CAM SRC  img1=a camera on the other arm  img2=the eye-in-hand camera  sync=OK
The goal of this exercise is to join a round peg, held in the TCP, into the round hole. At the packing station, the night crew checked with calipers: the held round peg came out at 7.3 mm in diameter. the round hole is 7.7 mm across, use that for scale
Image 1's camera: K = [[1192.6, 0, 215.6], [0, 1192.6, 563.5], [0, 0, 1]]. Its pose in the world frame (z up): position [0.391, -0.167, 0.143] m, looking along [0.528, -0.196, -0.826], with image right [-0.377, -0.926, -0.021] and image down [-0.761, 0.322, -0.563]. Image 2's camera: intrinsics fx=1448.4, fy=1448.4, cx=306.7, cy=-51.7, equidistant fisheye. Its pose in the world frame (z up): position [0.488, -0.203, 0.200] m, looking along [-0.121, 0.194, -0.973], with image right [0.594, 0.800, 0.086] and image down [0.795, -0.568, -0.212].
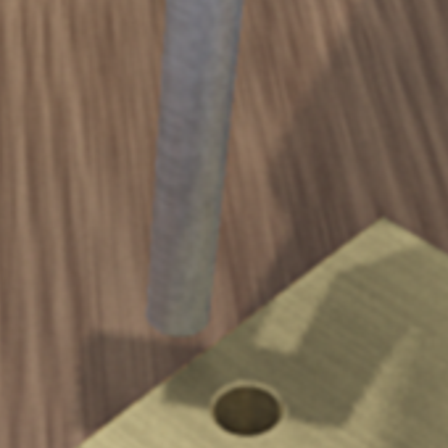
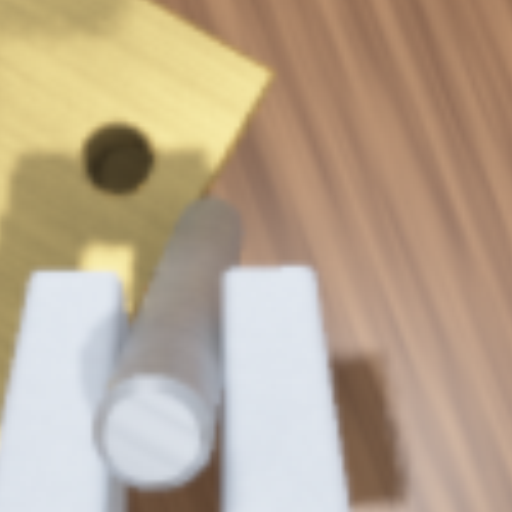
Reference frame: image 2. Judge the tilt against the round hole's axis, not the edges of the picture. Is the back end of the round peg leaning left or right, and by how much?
Left, 4°
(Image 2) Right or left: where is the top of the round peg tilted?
left
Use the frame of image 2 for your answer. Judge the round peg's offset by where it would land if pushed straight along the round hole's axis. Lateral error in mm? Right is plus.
10.2 mm
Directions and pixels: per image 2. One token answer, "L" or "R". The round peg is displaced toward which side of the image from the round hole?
R
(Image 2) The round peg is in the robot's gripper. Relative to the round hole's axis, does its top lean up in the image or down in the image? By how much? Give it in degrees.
11° down
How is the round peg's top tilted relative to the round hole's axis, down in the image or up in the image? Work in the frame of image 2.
down
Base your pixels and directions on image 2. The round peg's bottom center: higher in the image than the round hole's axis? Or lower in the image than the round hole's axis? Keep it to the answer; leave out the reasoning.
lower
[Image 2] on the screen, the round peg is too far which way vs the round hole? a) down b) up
a
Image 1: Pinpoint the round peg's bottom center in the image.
(177, 323)
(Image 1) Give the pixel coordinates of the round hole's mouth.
(247, 408)
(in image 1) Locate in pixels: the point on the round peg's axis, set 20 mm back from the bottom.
(190, 162)
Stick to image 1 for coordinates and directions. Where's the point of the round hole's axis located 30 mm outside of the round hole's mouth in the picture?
(247, 192)
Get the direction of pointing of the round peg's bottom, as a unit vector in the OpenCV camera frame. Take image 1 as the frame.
[-0.09, 0.69, 0.71]
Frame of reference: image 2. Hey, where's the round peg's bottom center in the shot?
(210, 229)
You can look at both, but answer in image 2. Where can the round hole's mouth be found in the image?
(118, 159)
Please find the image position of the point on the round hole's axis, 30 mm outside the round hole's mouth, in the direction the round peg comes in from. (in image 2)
(103, 136)
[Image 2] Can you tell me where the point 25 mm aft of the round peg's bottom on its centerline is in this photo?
(197, 277)
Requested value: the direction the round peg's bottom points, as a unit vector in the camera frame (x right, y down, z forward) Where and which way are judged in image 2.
[-0.02, 0.02, 1.00]
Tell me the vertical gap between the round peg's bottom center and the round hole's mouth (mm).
3.7
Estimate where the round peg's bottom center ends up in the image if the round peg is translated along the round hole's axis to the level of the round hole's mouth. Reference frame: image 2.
(210, 230)
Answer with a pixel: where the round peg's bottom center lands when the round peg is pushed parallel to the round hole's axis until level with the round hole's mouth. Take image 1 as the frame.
(178, 345)
